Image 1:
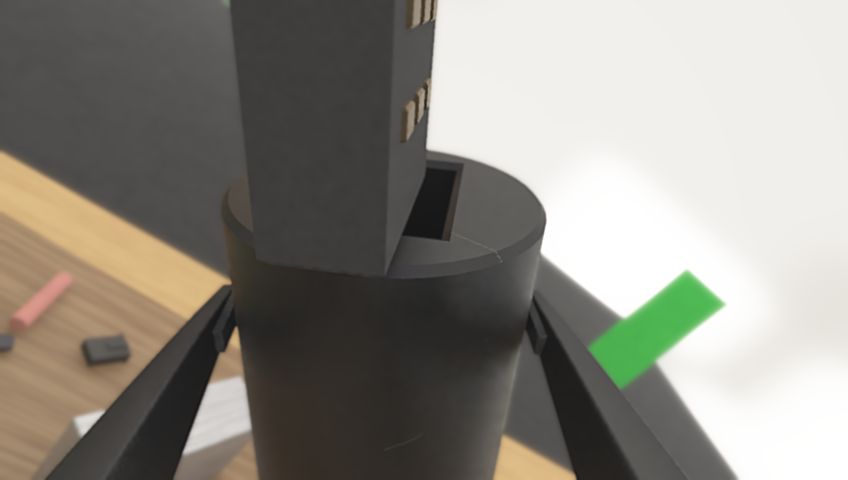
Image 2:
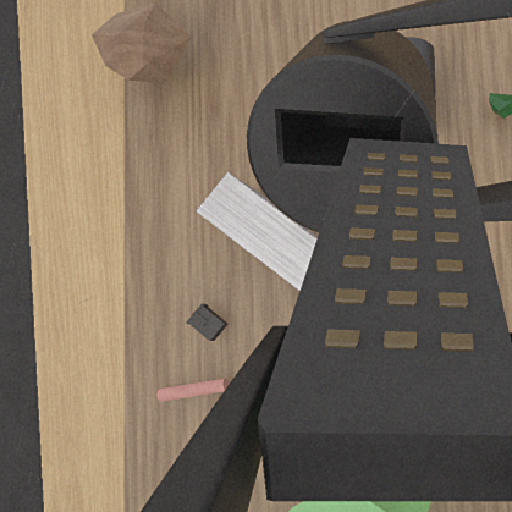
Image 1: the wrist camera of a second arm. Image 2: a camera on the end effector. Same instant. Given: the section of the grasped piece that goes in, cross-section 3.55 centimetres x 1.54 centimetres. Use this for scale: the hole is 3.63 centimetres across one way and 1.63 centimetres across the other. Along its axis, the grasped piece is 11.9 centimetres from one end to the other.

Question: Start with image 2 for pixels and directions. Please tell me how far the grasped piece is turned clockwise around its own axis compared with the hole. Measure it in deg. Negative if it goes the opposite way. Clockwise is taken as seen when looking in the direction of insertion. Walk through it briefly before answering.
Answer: Across its tip, its midline runs from (354, 161) to (460, 167)
Matched to the hole, that would run from (354, 161) to (460, 167)
So it's rolled about 0°
So: 0
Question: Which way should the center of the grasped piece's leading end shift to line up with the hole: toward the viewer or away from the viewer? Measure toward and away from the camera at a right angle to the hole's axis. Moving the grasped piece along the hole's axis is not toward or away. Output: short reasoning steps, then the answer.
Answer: Image 2: tip at (408, 164), hole at (341, 143)
Image 1: tip at (358, 215), hole at (408, 189)
Let g be the gap along the axis, d the offset away from image 2's camera, and s the offset to the right in image 2
s ≈ 21.4 mm
In image 2 it looks -1.5 mm out along the axis: 0.33 g + 0.93 d - 0.16 s = -1.5
In image 1 it looks -4.4 mm out along the axis: 0.93 g + 0.11 d - 0.35 s = -4.4
Solving: g = 3.2 mm, d = 0.9 mm
So: toward
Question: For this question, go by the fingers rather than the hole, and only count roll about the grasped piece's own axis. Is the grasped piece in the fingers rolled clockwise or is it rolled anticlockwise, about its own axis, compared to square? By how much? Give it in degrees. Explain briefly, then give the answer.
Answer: Across its tip, its midline runs from (354, 161) to (460, 167)
Square in the fingers, that would run from (354, 161) to (460, 167)
So it's rolled about 0°
So: 0°
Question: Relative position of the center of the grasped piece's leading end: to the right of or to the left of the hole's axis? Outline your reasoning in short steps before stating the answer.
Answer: Tip at (408, 164), hole at (341, 143)
Gap along the axis ≈ 3.2 mm
Pushed straight in, it lands at (408, 161)
Its miss has a component of 69.2 px to the right
Scale that way ≈ 3.23 px/mm
Offset = 69.2 / 3.23 = 21.4 mm
So: right
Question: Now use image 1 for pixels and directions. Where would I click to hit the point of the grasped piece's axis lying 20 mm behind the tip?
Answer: (359, 76)
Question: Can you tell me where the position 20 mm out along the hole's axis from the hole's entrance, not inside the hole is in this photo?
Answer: (415, 80)
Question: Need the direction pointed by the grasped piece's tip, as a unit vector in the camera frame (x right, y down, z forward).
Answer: [-0.07, 0.89, 0.46]
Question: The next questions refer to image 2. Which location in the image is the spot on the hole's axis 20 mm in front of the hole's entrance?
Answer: (333, 165)
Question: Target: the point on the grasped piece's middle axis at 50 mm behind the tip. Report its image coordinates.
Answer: (404, 237)
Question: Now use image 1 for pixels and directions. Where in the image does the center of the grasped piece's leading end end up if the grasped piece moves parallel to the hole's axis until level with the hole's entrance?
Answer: (358, 234)
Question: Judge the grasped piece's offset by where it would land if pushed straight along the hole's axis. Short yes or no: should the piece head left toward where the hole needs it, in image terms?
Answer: No
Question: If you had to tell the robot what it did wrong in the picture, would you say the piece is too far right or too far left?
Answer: I'd say it's too far left.
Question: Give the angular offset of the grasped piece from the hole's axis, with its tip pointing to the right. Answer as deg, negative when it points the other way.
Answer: 0
